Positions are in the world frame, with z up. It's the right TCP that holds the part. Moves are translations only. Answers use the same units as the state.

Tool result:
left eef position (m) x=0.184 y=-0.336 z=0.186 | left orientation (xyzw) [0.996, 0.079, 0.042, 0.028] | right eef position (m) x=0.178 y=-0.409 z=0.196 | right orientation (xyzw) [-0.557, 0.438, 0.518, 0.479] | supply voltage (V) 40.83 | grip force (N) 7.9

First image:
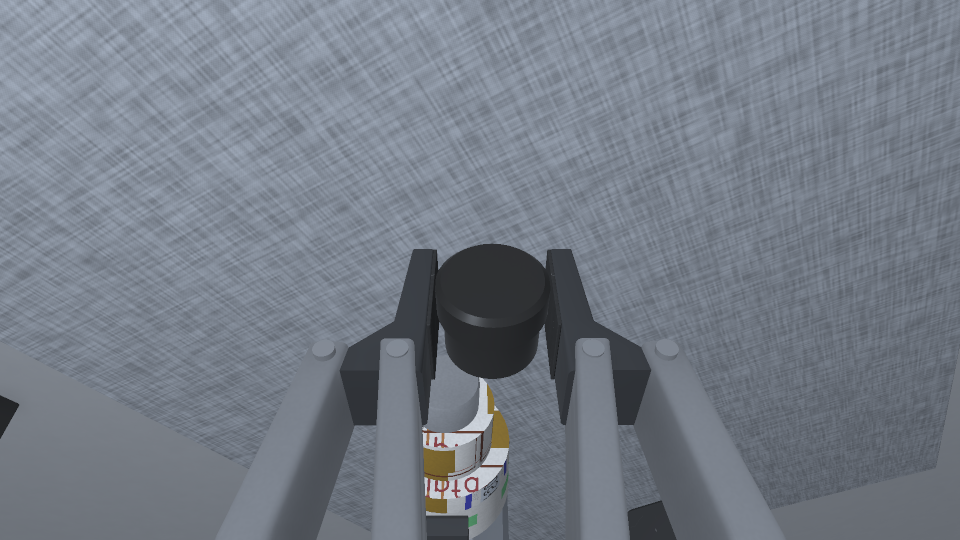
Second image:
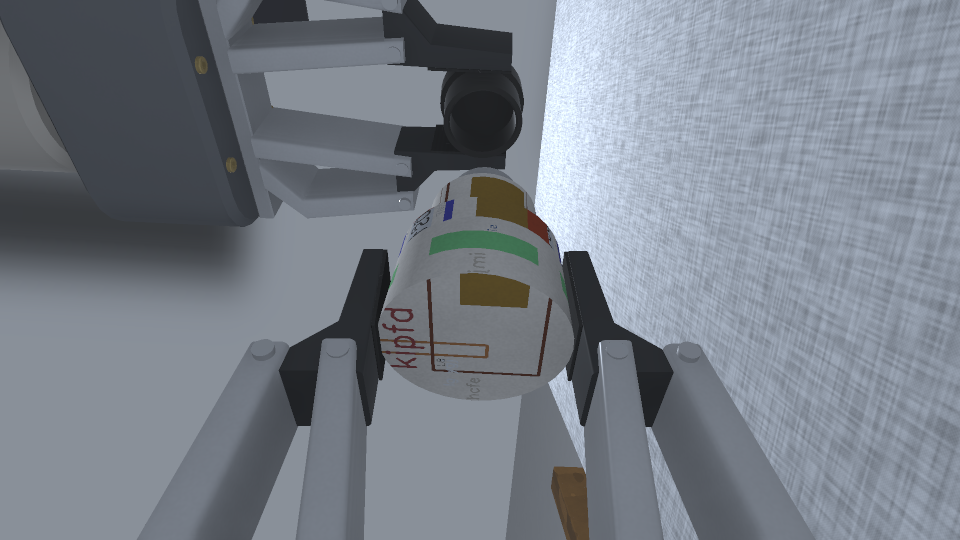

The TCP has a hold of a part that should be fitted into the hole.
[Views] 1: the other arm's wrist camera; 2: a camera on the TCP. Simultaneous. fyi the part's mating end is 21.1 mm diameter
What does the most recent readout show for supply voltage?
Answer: 40.83 V
